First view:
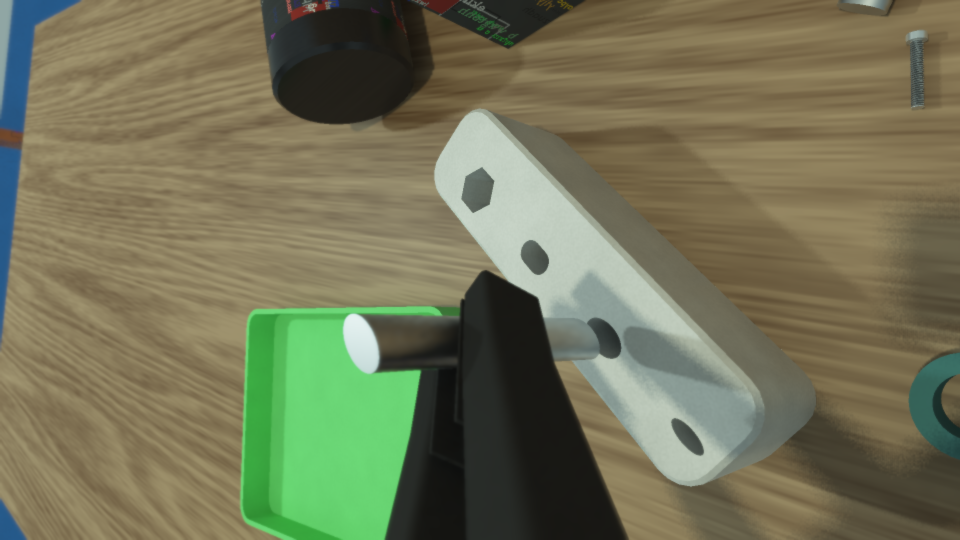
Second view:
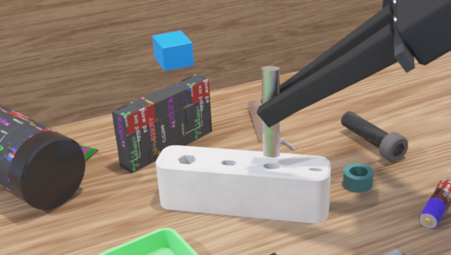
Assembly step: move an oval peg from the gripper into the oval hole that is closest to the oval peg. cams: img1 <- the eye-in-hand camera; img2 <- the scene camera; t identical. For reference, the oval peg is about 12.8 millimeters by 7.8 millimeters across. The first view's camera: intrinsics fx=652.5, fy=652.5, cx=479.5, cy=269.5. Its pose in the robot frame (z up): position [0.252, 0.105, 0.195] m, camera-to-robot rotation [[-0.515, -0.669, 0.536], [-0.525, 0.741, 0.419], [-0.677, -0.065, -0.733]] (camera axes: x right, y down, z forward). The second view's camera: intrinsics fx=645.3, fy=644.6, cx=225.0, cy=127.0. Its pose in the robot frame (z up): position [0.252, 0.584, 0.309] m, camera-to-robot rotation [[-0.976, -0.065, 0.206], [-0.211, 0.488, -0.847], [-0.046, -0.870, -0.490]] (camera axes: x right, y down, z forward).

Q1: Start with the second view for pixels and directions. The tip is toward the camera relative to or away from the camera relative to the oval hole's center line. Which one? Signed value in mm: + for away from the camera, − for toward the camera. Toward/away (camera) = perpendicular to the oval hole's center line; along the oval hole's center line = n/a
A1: 0.0
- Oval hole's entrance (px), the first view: (603, 337)
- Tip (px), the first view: (582, 338)
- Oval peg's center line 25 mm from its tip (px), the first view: (521, 339)
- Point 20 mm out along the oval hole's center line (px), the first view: (560, 338)
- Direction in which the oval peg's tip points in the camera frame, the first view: [0.68, 0.07, 0.73]
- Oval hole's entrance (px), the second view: (271, 166)
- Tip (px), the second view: (271, 154)
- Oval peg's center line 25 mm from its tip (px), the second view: (271, 125)
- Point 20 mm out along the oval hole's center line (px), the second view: (271, 143)
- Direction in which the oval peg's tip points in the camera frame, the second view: [0.05, 0.87, 0.49]
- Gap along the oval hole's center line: 10.2 mm
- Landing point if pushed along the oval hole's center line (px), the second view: (271, 166)
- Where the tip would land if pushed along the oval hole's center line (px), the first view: (603, 338)
